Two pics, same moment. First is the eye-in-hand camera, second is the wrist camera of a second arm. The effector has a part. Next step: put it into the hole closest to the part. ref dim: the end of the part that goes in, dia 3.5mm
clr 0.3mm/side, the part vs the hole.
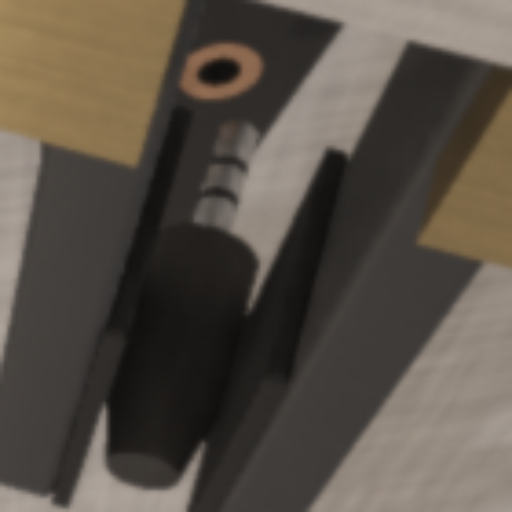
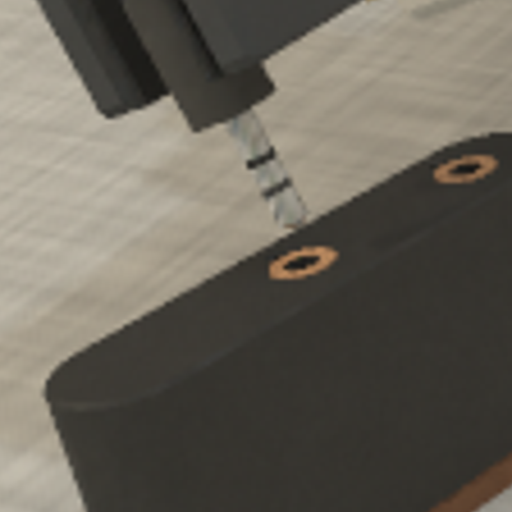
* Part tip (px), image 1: [239, 129]
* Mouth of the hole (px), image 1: [219, 71]
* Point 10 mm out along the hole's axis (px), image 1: [224, 166]
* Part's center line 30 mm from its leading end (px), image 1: [158, 414]
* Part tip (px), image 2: [296, 224]
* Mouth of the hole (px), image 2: [302, 263]
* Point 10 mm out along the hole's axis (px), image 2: [278, 181]
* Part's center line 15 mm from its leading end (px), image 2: [230, 102]
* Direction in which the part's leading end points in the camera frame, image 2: [0.42, 0.86, 0.28]
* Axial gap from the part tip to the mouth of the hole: 5.4 mm
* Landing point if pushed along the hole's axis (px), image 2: [309, 268]
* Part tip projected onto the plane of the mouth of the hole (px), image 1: [236, 79]
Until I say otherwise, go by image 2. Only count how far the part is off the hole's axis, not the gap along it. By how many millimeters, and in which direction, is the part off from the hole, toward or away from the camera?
2.0 mm toward the camera
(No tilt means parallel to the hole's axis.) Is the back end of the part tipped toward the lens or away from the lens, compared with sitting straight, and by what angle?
Away from the lens, 12°
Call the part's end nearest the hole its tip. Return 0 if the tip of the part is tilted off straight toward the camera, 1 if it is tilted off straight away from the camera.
0
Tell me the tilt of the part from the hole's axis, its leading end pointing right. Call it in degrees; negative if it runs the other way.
12
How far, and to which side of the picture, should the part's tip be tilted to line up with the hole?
12° to the left
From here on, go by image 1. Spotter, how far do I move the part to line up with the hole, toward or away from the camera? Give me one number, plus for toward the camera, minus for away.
+1.4 mm
